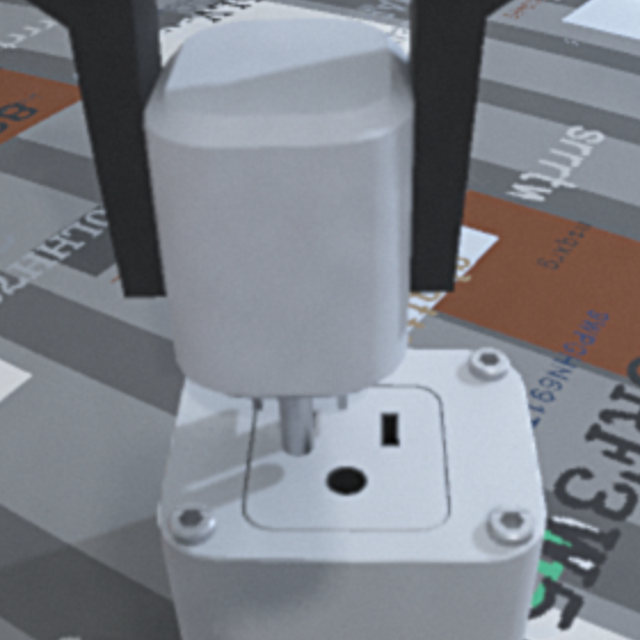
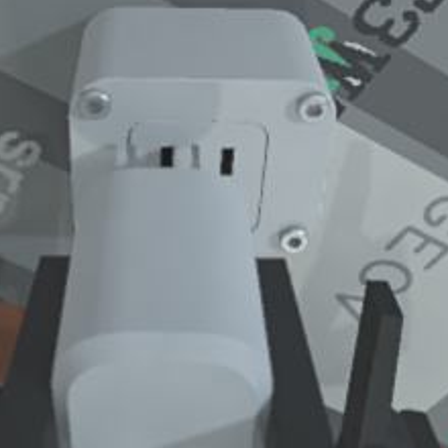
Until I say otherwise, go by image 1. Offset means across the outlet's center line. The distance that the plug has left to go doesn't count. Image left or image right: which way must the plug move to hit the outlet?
Image right
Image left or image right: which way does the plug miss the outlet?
Image left
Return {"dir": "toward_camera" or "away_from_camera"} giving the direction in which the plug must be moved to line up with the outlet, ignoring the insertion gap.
{"dir": "toward_camera"}
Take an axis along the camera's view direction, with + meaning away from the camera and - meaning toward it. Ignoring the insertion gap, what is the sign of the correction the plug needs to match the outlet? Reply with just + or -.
-
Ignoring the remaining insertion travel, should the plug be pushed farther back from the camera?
No.
